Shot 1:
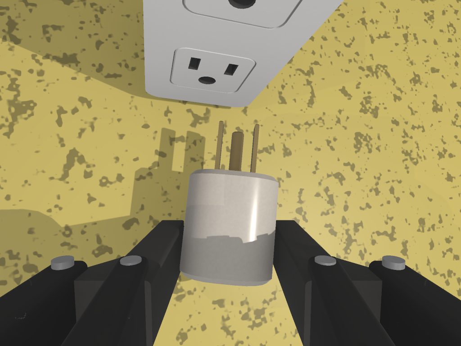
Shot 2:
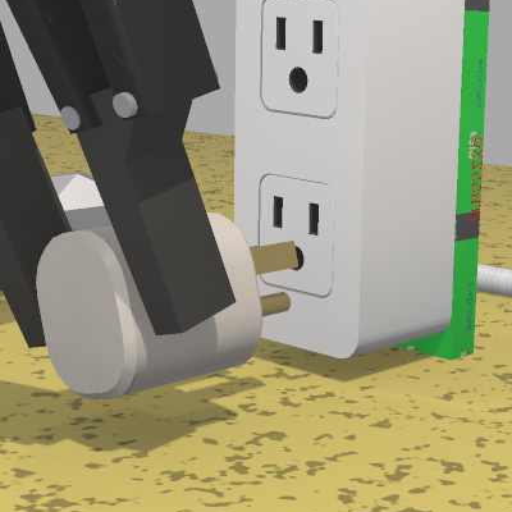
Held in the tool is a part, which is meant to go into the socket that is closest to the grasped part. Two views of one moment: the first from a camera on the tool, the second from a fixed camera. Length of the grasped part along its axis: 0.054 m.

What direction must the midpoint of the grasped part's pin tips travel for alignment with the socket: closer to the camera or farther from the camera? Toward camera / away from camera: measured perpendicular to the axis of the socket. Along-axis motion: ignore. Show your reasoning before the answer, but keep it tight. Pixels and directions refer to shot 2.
Shot 2: leading end at [281, 277], socket at [295, 235]
Shot 1: leading end at [238, 128], socket at [210, 73]
Let g be the gap along the axis, d the offset away from shot 2's camera, and s the offset downward in shot 2
s ≈ 9.6 mm
In shot 2 it looks 4.8 mm out along the axis: 0.73 g + 0.69 d - 0.01 s = 4.8
In shot 1 it looks 11.9 mm across the axis (right is positive): -0.99 d + 0.11 s = 11.9
Solving: g = 17.1 mm, d = -11.0 mm
=> Farther

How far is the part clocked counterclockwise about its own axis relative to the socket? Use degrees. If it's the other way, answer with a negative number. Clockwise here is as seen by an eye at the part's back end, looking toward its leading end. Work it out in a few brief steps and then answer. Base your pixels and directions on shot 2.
Across its leading end, its midline runs from [275, 243] to [287, 310]
Matched to the socket, that would run from [281, 243] to [281, 310]
So it's rolled about 14° counterclockwise
=> 14

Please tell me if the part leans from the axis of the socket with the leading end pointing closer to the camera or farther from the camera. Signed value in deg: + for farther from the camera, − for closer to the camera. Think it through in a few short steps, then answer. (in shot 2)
If it were straight, the part would be seen about 48° from end-on
It's seen about 50° from end-on
Its back end leans 50 - 48 = 2° farther from the camera, so its leading end points closer to the camera
=> -2

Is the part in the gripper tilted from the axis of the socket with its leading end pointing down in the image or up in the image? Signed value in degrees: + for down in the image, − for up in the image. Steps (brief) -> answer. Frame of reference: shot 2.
Leading end at [281, 277]
50 mm back along its center line: [94, 314]
If it were straight, that would be at [101, 310]
The difference has a component of 2.7 px down in the image
At about 4.8 px/mm, that's 2.7 / 4.8 = 0.6 mm
Its back end leans asin(0.6 / 50) = 1° that way, so its leading end points up in the image
=> -1
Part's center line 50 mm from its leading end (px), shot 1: [226, 264]
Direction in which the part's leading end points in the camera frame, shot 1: [0.09, -0.99, 0.13]
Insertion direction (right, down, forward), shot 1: [0.04, -0.99, 0.14]
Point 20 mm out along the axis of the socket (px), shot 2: [234, 244]
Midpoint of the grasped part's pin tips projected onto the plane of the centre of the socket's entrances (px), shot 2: [332, 267]
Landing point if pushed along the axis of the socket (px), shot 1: [240, 85]

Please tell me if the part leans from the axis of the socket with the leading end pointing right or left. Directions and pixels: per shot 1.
Right
